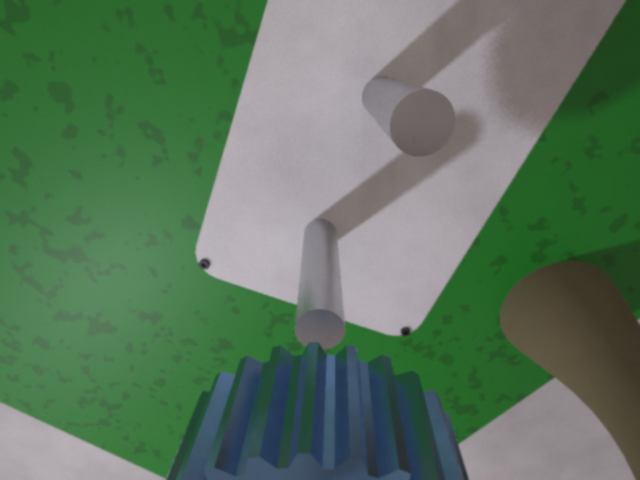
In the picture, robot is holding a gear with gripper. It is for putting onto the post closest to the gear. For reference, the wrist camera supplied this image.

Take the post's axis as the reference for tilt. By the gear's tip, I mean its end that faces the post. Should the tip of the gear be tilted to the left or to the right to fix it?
The tip should be tilted to the left.
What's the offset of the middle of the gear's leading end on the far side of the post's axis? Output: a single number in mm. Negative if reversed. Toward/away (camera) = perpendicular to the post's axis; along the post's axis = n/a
0
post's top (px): [320, 330]
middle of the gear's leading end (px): [320, 444]
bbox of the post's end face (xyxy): [294, 309, 345, 349]
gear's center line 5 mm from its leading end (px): [319, 470]
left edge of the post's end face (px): [294, 329]
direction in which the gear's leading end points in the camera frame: [0.04, -0.43, 0.90]
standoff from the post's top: 33 mm
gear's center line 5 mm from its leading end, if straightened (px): [320, 470]
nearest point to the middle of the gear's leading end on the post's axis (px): [319, 444]
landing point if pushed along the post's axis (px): [320, 330]
